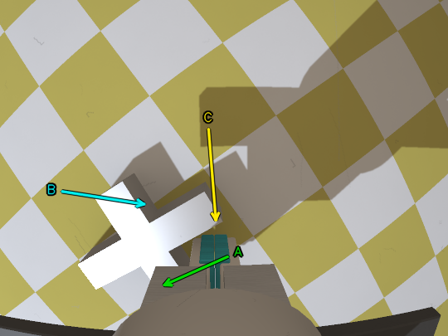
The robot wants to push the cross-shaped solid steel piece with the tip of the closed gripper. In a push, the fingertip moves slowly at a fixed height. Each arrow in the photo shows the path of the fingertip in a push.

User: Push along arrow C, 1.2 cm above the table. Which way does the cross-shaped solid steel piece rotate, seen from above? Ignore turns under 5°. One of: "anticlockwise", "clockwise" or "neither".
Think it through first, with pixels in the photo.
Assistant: The push goes from [208, 129] to [215, 219].
In the photo, it goes mostly down.
The center of mass is at [149, 236].
The push's line passes right of the center of mass.
Pushing down, right of the center of mass, turns it clockwise.
Answer: clockwise
